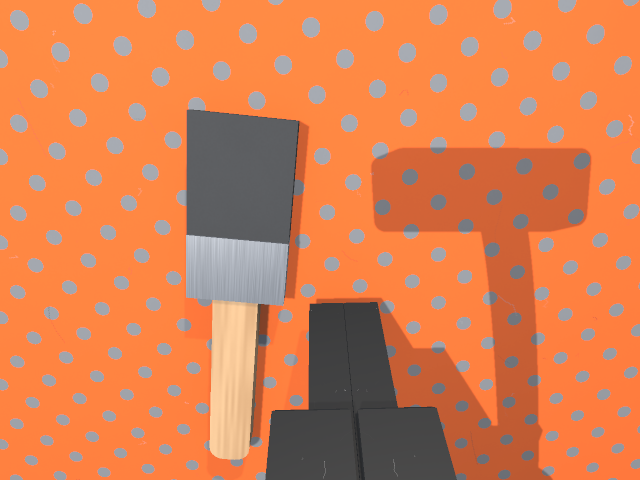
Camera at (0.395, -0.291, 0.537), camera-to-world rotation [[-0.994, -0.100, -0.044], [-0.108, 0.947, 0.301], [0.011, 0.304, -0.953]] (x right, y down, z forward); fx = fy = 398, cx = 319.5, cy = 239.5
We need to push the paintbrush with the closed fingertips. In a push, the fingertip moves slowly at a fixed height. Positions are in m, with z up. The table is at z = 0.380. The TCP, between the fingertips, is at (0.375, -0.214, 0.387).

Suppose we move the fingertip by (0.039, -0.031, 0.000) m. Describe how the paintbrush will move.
It slides, and turns counterclockwise by about 15° (seen from above).
